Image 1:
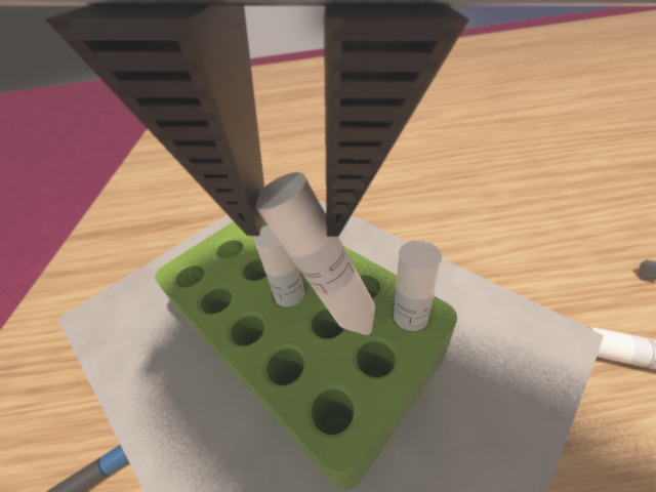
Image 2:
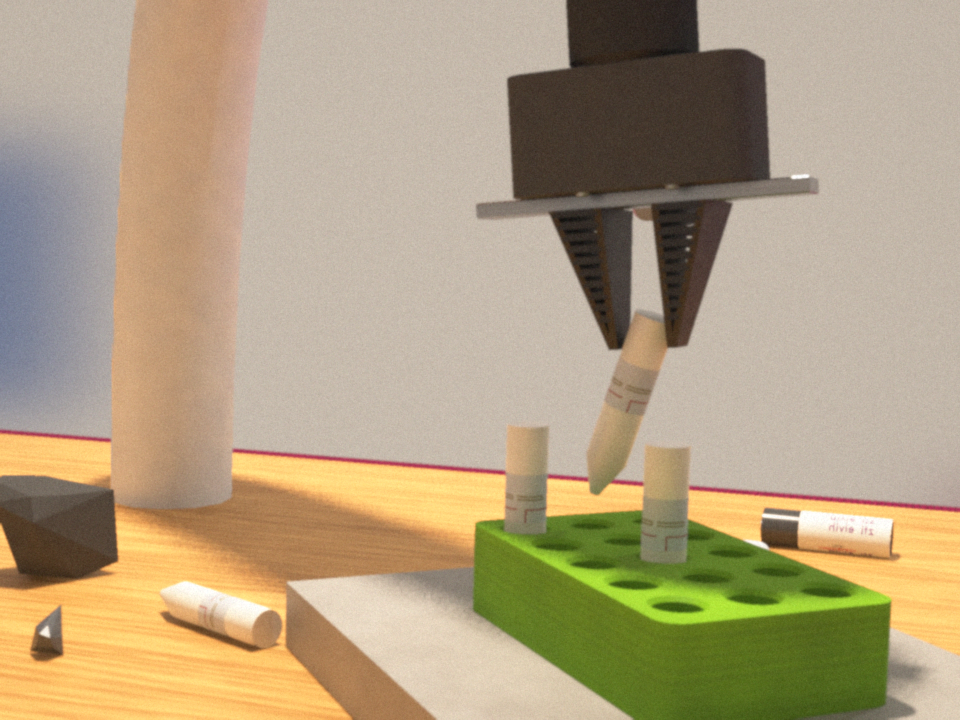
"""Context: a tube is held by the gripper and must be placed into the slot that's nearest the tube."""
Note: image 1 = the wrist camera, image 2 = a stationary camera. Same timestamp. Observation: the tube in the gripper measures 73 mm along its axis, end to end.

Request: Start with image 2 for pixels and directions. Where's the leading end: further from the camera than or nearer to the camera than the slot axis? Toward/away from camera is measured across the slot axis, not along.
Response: nearer
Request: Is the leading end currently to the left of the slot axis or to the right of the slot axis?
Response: right
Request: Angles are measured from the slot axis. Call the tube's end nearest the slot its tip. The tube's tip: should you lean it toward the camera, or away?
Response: toward
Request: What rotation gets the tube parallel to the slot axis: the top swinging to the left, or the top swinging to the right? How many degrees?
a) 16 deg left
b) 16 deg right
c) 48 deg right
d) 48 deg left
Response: a
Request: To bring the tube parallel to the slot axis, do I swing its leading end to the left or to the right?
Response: right
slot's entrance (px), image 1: (375, 356)
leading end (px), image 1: (367, 330)
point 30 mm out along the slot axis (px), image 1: (376, 317)
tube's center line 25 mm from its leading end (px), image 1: (344, 295)
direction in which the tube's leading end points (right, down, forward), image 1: [0.40, 0.69, 0.61]
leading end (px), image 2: (594, 493)
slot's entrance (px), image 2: (589, 523)
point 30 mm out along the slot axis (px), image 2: (592, 448)
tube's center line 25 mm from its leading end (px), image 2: (614, 434)
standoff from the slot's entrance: 13 mm
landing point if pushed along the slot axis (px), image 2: (593, 527)
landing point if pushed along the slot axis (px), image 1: (367, 346)
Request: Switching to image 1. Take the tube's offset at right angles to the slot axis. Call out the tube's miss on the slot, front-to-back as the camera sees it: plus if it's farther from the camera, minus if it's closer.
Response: +5 mm
